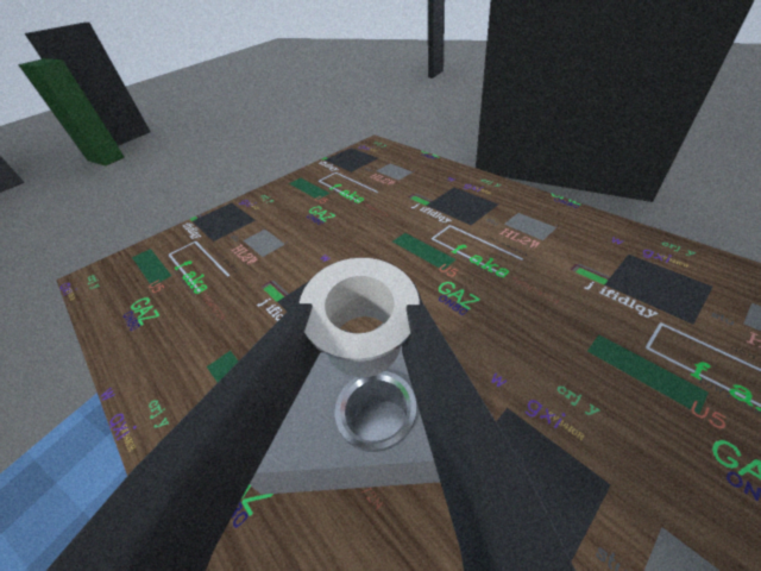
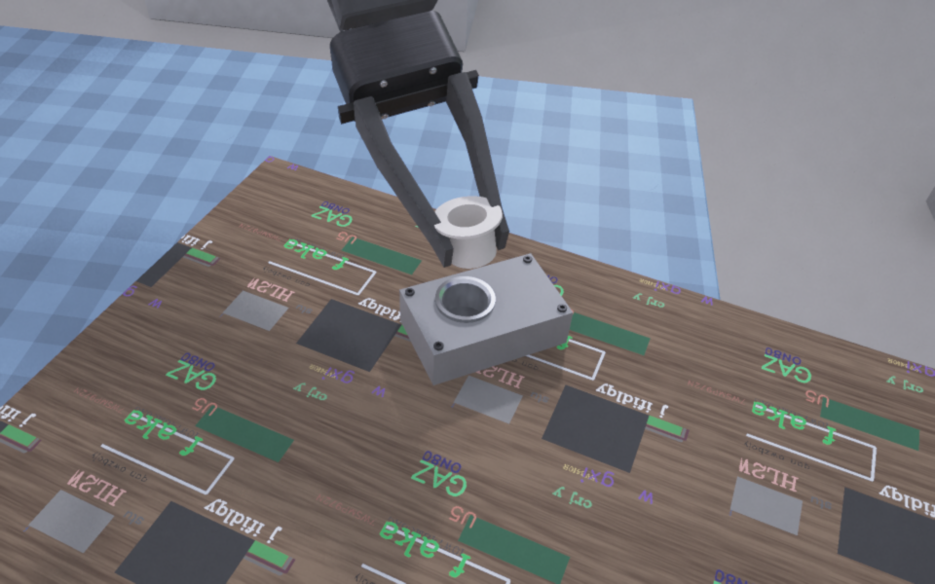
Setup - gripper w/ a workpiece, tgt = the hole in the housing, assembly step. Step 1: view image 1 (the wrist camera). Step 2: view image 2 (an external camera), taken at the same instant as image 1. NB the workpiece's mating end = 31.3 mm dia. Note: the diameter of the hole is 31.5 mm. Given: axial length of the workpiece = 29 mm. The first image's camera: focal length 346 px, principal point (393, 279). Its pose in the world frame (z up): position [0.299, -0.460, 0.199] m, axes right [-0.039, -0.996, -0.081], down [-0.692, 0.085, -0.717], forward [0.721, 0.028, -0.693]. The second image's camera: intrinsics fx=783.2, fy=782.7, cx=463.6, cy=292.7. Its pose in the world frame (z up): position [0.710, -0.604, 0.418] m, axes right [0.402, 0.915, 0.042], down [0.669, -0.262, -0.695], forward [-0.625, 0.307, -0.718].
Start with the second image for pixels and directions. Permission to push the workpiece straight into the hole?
No. Tilt the workpiece's upper end 8° right and 5° closer to the camera, pivoting on its lower end. Move the workpiece 2.2 mm left and 5.5 mm farther from the camera. Then push it straight in.

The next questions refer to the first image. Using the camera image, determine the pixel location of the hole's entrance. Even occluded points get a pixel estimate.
(375, 406)

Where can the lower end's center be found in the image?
(363, 341)

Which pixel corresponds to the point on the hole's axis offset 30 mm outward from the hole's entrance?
(367, 375)

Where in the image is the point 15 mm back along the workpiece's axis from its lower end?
(361, 323)

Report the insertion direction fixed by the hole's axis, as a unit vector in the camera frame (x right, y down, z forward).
[0.08, 0.72, 0.69]

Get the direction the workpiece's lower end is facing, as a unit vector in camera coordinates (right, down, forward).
[-0.02, 0.61, 0.79]

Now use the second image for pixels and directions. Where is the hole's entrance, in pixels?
(465, 297)

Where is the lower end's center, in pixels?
(471, 252)

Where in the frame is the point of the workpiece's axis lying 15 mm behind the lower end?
(469, 233)

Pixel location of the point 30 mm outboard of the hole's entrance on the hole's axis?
(467, 265)

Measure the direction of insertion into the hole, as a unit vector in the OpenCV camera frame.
[-0.04, 0.70, 0.72]

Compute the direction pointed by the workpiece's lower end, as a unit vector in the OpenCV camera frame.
[0.10, 0.76, 0.64]

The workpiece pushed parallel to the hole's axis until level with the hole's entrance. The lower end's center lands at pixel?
(468, 303)

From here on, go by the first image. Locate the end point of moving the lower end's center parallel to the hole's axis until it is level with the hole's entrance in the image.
(376, 395)

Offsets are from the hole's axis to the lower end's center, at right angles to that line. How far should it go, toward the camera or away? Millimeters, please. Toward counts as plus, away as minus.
+5.6 mm
